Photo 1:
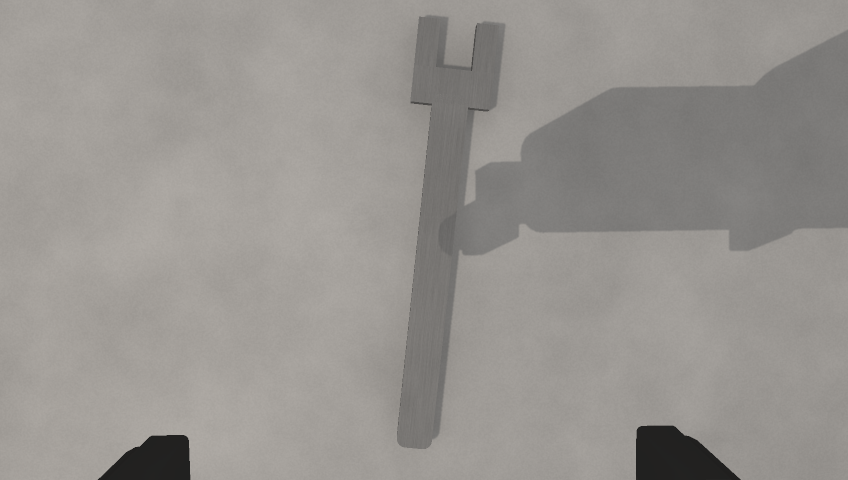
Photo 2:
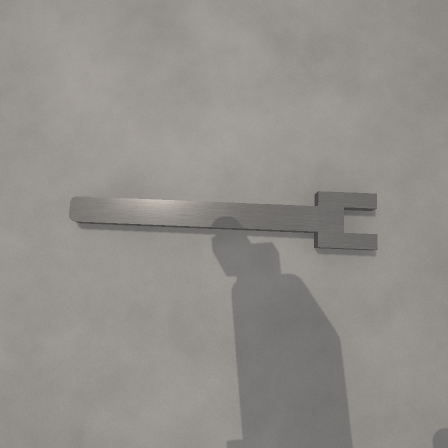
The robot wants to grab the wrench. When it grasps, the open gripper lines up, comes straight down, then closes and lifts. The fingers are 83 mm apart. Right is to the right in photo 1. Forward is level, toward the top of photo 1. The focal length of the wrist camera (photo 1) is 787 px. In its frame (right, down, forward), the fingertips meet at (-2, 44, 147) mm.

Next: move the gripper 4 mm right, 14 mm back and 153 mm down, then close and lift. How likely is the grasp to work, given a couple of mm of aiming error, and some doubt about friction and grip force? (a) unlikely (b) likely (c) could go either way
a
